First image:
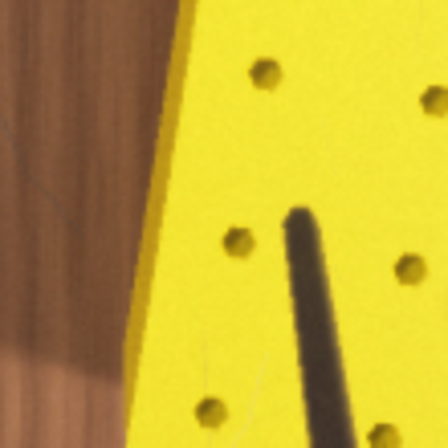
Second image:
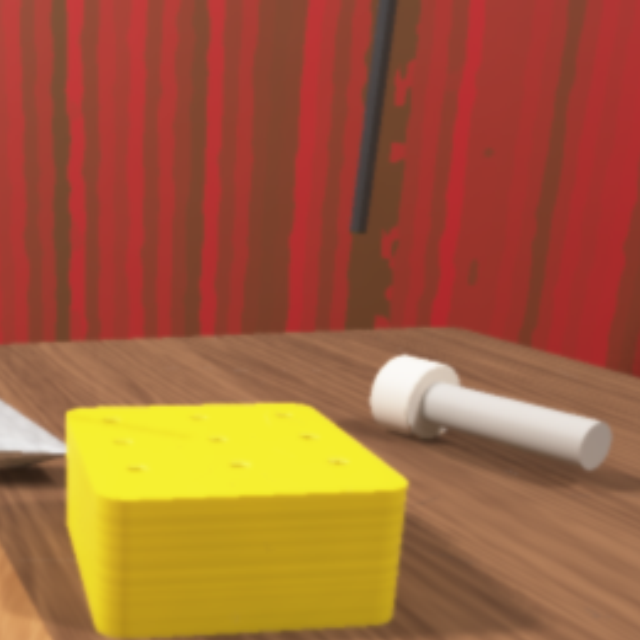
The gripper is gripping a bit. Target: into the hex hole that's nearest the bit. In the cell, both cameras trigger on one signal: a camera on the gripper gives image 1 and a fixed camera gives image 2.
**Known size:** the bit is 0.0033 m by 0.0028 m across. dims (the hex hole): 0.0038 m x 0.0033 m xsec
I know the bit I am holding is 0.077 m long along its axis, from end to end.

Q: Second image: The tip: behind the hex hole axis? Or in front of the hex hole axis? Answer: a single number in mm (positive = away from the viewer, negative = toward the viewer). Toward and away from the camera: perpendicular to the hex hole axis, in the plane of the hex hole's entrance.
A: +0.5
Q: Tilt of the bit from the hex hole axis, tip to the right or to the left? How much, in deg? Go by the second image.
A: Left, 3 degrees
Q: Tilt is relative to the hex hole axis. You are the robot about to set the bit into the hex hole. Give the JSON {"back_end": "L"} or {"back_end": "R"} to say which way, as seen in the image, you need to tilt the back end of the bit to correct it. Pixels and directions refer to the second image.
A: {"back_end": "L"}
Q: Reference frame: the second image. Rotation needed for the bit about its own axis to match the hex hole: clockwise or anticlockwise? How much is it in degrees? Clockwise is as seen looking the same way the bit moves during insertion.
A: Can't tell exactly from this view: somewhere between 38 degrees clockwise and 6 degrees clockwise. I'd look again from closer, or from another side.
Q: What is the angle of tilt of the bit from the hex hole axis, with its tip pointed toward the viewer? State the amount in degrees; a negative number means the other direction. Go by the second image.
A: +1
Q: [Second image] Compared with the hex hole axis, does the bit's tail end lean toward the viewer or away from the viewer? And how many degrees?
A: Away, 1 degree
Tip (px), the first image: (300, 222)
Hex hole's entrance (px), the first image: (264, 75)
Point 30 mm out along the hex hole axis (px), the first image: (291, 174)
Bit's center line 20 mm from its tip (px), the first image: (314, 321)
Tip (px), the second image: (357, 233)
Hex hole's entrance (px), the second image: (337, 461)
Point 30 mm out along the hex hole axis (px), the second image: (352, 295)
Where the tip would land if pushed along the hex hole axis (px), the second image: (337, 461)
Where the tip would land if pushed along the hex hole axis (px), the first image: (262, 79)
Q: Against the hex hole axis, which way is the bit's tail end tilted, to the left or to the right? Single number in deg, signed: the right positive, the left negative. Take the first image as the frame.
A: -2
